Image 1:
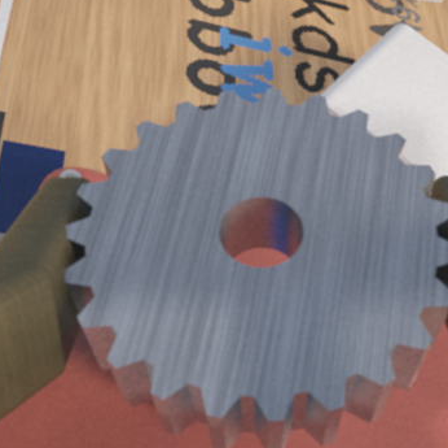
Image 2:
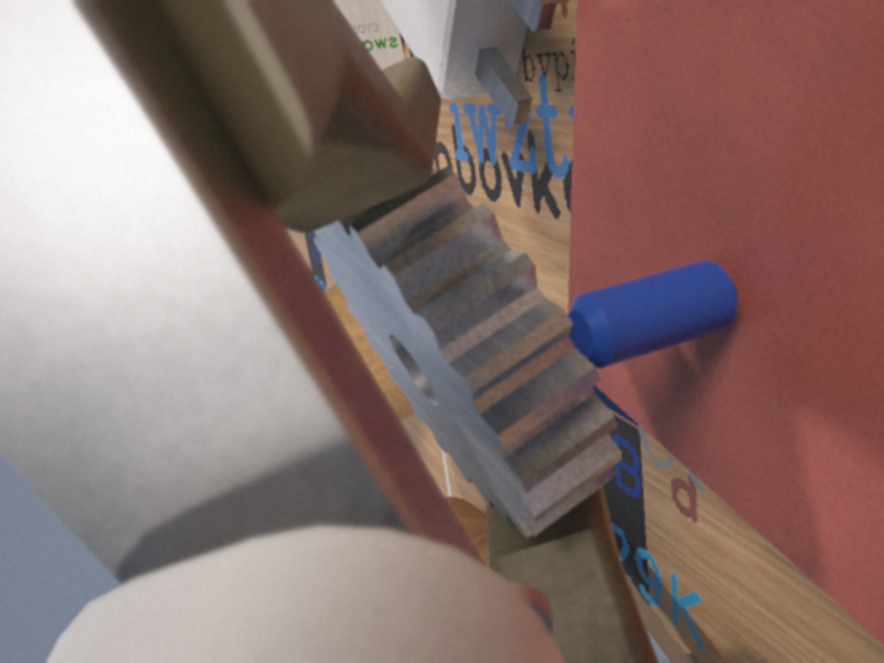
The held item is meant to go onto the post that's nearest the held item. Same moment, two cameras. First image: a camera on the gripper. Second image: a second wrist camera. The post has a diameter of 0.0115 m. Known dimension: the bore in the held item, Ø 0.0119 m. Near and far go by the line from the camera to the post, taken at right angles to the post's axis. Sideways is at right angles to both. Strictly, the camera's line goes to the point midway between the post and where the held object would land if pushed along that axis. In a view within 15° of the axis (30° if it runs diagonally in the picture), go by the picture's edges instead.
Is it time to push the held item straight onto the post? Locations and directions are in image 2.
No. Tilt the held item's back end 17° up in the image and 7° towards the camera, pivoting on its leading end. Shift the held item 5.8 mm down in the image. Then guide it straight on.
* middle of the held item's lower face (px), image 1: (261, 280)
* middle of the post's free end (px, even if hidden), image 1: (208, 327)
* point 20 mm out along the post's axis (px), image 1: (244, 265)
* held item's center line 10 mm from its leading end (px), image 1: (261, 244)
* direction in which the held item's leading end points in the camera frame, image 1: [0.01, 0.53, 0.85]
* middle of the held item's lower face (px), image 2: (491, 318)
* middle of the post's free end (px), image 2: (579, 334)
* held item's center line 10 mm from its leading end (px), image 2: (433, 356)
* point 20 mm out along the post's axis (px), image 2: (456, 371)
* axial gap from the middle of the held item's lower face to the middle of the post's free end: 12.6 mm
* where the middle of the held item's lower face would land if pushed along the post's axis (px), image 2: (566, 297)
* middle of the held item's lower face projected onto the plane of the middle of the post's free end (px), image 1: (238, 316)

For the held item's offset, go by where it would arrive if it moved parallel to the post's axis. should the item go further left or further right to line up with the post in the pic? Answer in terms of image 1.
further left

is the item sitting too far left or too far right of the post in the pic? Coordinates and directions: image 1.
too far right
